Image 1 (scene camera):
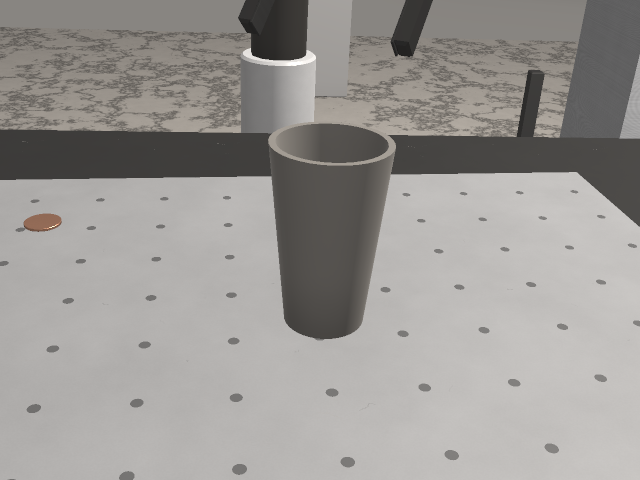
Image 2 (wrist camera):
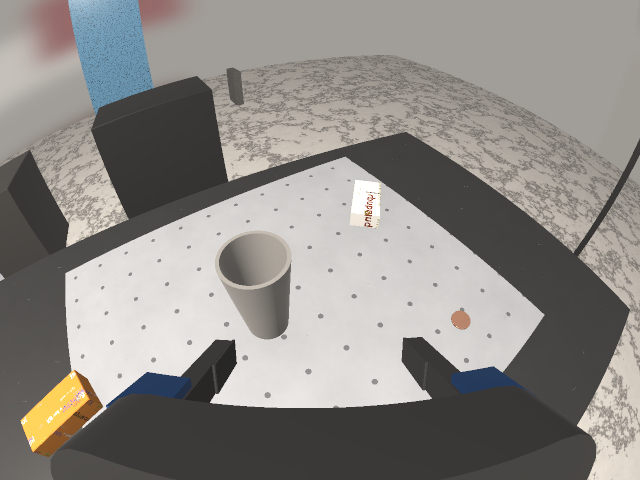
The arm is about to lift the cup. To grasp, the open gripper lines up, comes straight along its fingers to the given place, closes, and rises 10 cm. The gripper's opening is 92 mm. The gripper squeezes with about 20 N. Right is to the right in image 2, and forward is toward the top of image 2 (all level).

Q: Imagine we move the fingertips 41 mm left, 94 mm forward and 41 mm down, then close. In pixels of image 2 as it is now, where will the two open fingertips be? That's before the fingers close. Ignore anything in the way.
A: [217, 267] and [324, 267]

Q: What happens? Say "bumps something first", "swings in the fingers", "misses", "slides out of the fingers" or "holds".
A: holds

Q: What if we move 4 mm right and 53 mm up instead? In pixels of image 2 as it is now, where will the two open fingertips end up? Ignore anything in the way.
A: [218, 299] and [440, 295]

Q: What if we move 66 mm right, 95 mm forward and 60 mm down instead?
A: [342, 281] and [439, 278]

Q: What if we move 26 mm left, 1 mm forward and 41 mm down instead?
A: [214, 371] and [349, 373]

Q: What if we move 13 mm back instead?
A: [232, 373] and [405, 370]
